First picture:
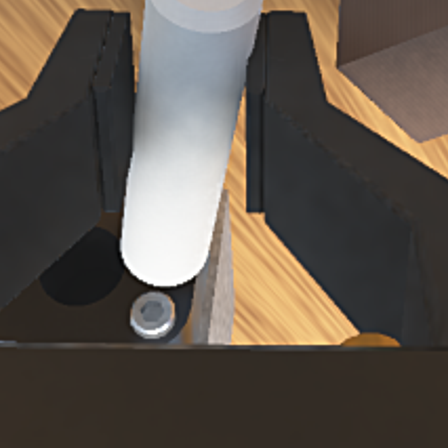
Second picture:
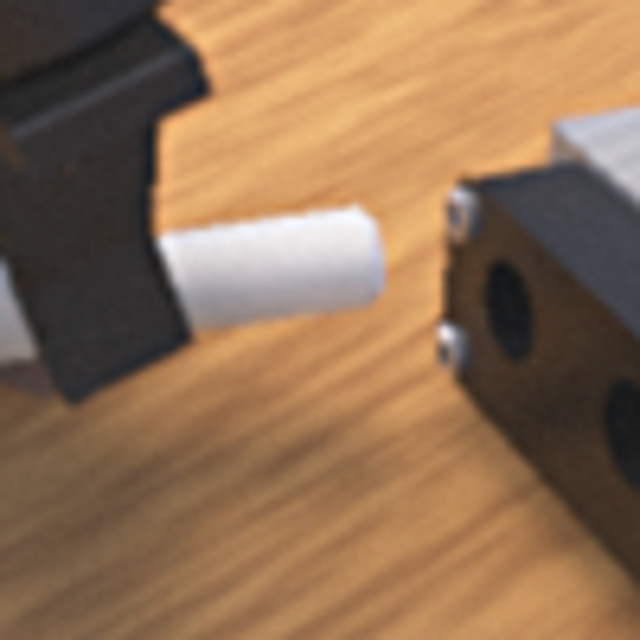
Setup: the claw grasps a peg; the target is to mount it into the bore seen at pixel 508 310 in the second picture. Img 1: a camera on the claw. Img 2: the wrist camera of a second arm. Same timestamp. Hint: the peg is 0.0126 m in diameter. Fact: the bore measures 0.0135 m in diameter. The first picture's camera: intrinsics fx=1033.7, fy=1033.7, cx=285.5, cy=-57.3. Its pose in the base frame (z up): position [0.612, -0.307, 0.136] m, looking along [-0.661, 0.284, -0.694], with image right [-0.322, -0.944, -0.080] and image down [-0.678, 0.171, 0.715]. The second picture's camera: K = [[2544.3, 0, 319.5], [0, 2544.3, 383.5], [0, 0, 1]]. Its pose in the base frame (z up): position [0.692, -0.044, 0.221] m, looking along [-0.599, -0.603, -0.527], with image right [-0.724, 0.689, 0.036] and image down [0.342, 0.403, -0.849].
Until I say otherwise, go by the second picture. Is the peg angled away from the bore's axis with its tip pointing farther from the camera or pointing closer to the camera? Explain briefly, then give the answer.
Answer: If it were straight, the peg would be seen about 67° from end-on
It's seen about 75° from end-on
Its back end leans 75 - 67 = 8° farther from the camera, so its tip points closer to the camera
So: closer

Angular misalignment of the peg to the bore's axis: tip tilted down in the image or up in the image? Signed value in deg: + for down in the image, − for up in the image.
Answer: 3

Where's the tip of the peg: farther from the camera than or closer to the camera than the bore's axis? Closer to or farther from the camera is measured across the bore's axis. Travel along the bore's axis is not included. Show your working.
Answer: The second picture: tip at (373, 256), bore at (508, 310)
The first picture: tip at (164, 250), bore at (82, 264)
Let g be the gap along the axis, d the offset away from the second picture's camera, and s the offset downward in the second picture
s ≈ -9.9 mm
In the second picture it looks 15.4 mm out along the axis: 0.9 g + 0.44 d + 0.01 s = 15.4
In the first picture it looks 11.6 mm across the axis (right is positive): 0.99 d - 0.11 s = 11.6
Solving: g = 12.0 mm, d = 10.6 mm
So: farther

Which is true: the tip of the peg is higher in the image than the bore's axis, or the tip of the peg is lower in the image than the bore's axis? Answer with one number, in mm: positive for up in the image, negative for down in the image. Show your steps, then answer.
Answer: Tip at (373, 256), bore at (508, 310)
Gap along the axis ≈ 12.1 mm
Pushed straight in, it lands at (458, 240)
Its miss has a component of 78.1 px up in the image
Scale that way ≈ 7.89 px/mm
Offset = 78.1 / 7.89 = 9.9 mm
So: 9.9

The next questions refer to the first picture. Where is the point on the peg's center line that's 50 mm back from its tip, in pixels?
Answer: (200, 25)

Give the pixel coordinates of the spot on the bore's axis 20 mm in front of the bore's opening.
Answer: (63, 198)

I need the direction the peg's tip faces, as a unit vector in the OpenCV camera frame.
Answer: [-0.16, 0.71, 0.69]

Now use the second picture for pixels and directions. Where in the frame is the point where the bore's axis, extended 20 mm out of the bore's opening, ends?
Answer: (363, 339)

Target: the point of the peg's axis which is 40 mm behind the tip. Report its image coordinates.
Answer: (62, 300)

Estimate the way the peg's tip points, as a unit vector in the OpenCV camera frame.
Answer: [0.96, -0.15, 0.23]

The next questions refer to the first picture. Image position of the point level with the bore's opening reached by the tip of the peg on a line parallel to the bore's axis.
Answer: (170, 288)
